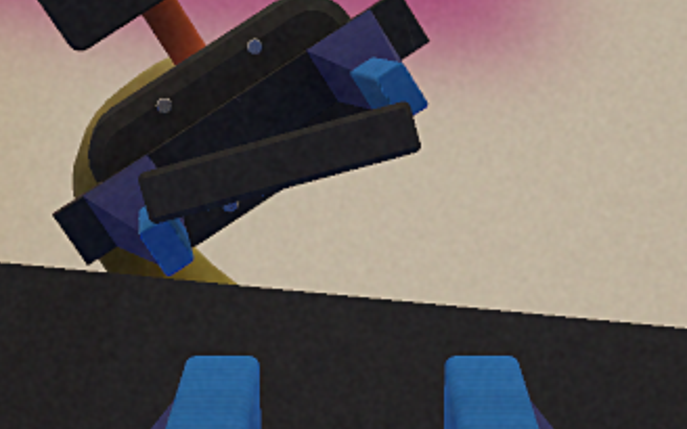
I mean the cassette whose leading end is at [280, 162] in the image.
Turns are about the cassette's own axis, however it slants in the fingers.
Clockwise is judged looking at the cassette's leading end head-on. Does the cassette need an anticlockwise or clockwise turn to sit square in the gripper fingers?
Anticlockwise

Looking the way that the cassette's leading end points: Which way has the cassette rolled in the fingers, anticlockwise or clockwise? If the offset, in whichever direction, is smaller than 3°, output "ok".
Anticlockwise

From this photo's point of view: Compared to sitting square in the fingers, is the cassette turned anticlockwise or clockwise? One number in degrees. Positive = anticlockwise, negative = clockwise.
-18

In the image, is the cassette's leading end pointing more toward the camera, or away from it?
Toward
